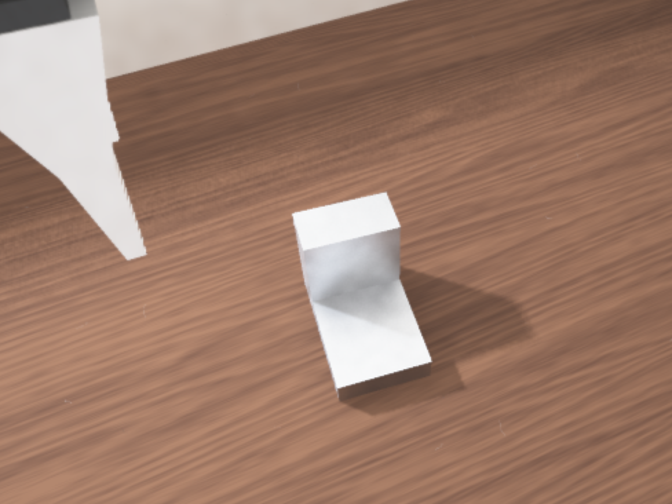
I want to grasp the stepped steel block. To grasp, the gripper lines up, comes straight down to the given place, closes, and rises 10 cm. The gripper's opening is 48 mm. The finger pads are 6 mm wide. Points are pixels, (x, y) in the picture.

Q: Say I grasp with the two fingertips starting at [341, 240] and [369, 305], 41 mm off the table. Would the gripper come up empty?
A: Yes.
